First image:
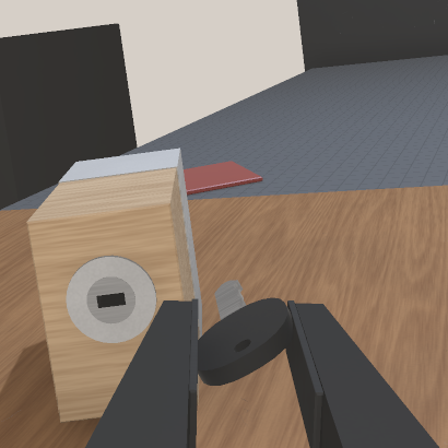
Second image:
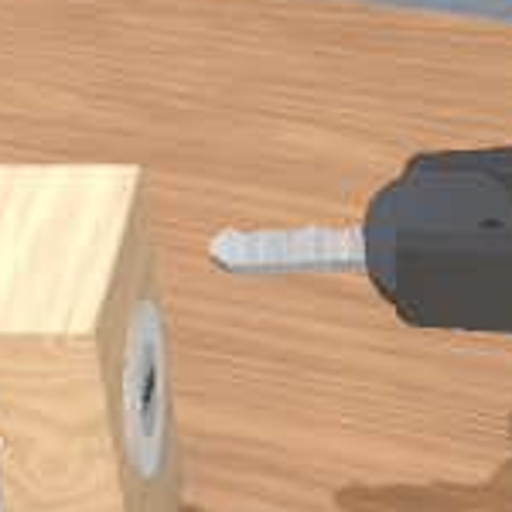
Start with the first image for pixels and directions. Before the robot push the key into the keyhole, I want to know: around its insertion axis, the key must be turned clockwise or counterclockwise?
Clockwise
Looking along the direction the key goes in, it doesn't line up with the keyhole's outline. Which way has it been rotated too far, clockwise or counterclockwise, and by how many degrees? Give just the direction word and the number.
counterclockwise 22.2
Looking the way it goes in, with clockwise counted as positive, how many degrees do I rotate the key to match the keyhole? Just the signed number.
+22.2
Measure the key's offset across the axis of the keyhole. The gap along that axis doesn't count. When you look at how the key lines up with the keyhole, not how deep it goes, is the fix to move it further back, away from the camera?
Yes
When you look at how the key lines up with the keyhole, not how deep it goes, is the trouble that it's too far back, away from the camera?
No
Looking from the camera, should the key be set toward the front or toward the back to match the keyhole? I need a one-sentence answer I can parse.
It should be set toward the back.
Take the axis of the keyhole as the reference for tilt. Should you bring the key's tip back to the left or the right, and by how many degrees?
The right, 3.5°
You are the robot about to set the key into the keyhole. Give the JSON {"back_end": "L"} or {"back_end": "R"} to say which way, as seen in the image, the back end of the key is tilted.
{"back_end": "R"}
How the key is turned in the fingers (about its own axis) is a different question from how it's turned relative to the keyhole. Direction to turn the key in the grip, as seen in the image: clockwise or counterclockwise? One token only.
clockwise
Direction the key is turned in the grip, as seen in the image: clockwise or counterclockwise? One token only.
counterclockwise
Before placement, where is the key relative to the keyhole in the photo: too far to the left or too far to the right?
It's too far to the right.
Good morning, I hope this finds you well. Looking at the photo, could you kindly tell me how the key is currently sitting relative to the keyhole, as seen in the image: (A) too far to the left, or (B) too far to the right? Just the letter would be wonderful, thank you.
B
